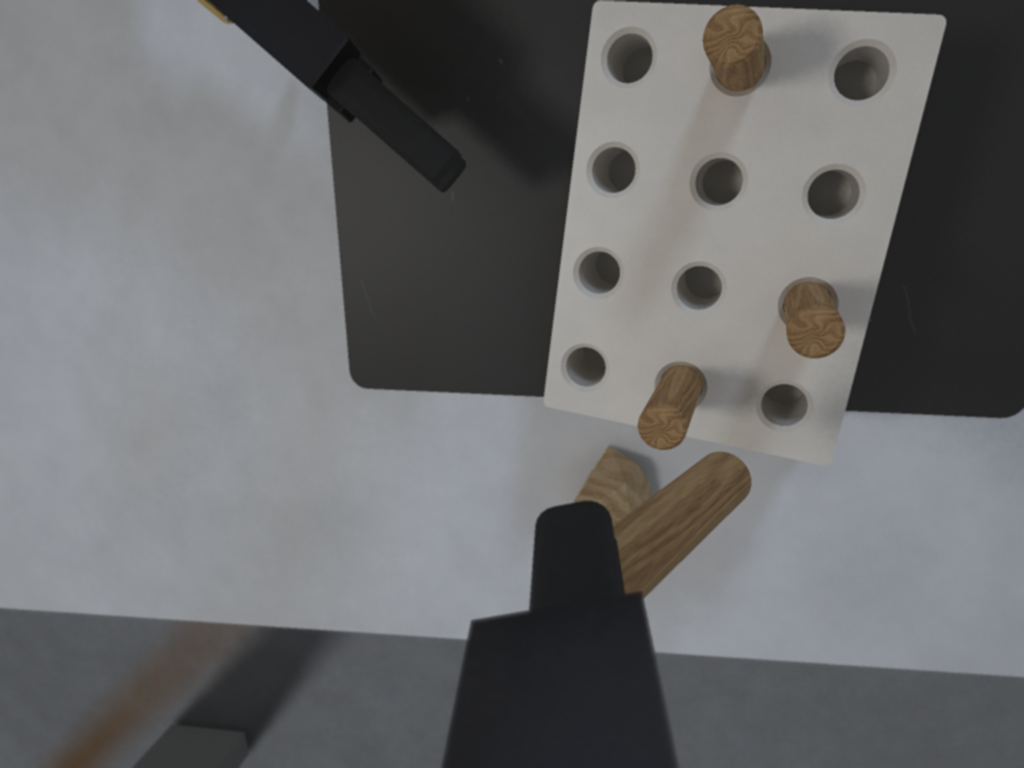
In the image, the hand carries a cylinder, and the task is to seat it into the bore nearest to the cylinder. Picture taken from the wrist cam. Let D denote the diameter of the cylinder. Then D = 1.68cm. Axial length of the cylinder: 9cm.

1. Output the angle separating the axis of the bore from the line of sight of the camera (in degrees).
16.2
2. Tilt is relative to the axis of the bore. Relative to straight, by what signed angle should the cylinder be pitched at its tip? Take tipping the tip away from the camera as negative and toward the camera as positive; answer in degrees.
+1.5°
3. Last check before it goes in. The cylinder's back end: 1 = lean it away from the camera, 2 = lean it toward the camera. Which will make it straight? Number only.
1
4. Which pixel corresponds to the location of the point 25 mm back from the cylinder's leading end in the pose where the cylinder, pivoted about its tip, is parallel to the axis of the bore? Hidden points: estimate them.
x=719, y=511
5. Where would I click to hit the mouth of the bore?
x=784, y=406
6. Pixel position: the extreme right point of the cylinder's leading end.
x=748, y=481
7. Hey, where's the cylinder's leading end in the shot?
x=725, y=477
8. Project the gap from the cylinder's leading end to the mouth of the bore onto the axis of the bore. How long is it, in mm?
80 mm
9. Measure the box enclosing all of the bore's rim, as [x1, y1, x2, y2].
[760, 385, 808, 427]
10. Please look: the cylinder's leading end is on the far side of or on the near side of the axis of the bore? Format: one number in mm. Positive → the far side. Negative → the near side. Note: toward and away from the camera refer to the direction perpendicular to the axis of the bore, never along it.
0
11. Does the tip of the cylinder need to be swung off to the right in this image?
No.
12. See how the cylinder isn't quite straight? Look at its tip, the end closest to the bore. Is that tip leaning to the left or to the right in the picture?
Right
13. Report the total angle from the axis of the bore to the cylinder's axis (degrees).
16.6
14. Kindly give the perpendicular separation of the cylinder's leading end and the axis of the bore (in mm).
18
